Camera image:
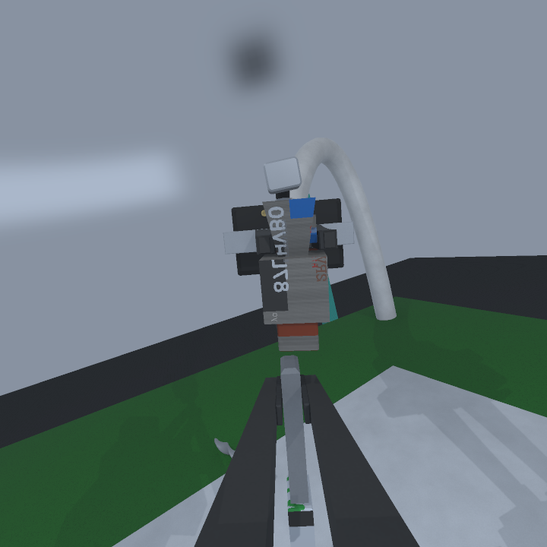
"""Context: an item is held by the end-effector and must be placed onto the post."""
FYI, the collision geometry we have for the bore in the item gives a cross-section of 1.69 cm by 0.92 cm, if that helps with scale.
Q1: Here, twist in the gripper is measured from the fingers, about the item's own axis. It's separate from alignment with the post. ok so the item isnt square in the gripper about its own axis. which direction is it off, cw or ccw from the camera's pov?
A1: cw
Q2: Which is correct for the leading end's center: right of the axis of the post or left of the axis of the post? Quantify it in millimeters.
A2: Right, 5 mm
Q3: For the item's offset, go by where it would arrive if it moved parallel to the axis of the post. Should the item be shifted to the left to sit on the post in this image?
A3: Yes
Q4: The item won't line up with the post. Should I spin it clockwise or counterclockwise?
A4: Spin it 5° counterclockwise.
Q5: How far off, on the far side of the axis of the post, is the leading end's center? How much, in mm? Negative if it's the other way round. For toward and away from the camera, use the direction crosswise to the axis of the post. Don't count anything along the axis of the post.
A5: 0
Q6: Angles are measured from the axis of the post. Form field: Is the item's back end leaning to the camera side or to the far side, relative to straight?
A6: The back end leans 3° to the camera side.
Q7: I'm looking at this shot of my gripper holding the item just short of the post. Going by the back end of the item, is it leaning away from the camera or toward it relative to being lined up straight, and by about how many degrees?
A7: Toward the camera, 3°
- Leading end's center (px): (299, 338)
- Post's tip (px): (289, 361)
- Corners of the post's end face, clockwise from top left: (283, 355), (294, 355), (295, 367), (284, 368)
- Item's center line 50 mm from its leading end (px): (291, 221)
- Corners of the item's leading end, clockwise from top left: (282, 328), (316, 327), (319, 350), (278, 351)
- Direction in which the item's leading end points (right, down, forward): [0.08, 0.98, 0.19]
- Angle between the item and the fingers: 93°
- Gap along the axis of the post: 10 mm
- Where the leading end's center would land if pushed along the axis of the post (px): (300, 361)
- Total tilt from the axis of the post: 3°
